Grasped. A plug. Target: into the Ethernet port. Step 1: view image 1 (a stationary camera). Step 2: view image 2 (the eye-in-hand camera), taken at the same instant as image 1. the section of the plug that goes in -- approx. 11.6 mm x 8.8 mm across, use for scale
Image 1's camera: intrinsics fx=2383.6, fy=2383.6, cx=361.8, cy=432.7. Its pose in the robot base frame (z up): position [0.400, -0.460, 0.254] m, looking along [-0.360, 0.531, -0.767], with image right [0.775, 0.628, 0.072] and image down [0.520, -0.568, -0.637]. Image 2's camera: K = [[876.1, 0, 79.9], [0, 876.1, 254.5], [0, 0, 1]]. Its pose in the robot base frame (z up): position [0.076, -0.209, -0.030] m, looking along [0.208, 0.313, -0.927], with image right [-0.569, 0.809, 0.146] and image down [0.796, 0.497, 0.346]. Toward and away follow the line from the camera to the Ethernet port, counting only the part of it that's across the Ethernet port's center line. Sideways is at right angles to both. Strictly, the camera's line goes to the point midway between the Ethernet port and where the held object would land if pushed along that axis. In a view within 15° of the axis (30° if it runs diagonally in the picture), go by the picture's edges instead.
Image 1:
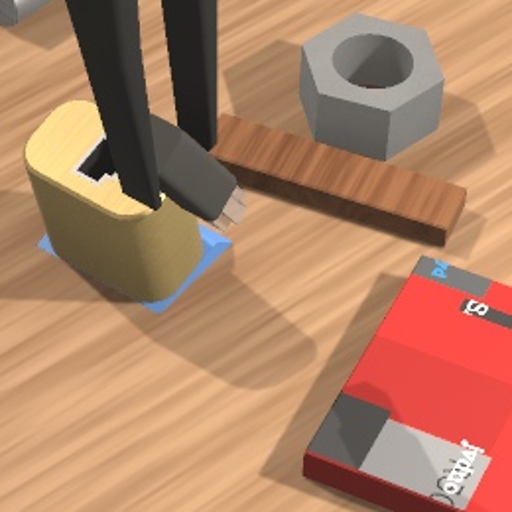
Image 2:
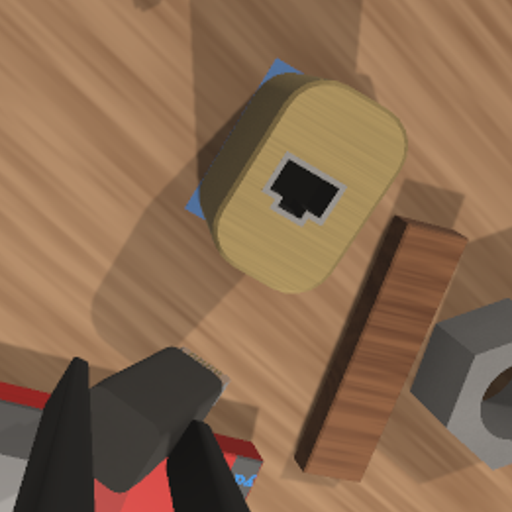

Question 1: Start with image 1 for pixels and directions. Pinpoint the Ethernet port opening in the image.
(100, 159)
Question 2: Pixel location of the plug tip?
(226, 207)
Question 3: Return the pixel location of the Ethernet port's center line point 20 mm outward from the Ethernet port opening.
(88, 115)
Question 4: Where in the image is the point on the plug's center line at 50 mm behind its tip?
(160, 151)
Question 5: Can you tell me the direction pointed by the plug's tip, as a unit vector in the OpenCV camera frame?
[0.26, 0.18, 0.95]
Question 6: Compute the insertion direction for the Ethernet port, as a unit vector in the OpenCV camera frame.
[0.06, 0.47, 0.88]
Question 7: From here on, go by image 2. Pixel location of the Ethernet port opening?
(304, 188)
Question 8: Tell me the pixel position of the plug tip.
(199, 375)
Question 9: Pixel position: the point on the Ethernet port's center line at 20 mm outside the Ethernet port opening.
(324, 206)
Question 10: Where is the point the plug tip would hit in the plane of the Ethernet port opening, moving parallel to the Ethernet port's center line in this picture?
(196, 358)
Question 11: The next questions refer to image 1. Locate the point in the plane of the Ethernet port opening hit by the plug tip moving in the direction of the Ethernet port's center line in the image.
(230, 229)
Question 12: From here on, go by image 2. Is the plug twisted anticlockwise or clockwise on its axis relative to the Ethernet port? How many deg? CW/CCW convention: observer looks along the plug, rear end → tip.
0 degrees
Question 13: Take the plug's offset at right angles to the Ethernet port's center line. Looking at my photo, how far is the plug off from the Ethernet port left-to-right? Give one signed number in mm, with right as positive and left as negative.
-36 mm
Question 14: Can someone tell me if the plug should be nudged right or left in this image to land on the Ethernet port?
It should be nudged right.
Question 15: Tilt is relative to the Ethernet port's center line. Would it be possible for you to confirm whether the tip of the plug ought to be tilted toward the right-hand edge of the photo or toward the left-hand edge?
It ought to be tilted toward the left-hand edge.
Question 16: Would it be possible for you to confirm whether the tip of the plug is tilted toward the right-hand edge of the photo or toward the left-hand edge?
It is tilted toward the right-hand edge.
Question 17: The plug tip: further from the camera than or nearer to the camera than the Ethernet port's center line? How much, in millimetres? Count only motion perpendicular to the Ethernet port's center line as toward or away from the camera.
further, 24 mm
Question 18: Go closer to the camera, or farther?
Closer.
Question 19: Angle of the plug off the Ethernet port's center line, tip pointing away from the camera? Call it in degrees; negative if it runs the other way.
18
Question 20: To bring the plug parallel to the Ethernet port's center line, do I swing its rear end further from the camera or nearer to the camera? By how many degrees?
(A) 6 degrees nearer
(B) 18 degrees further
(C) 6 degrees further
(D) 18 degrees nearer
B
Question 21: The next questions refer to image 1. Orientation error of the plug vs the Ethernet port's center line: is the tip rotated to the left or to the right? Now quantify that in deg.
right, 16 degrees
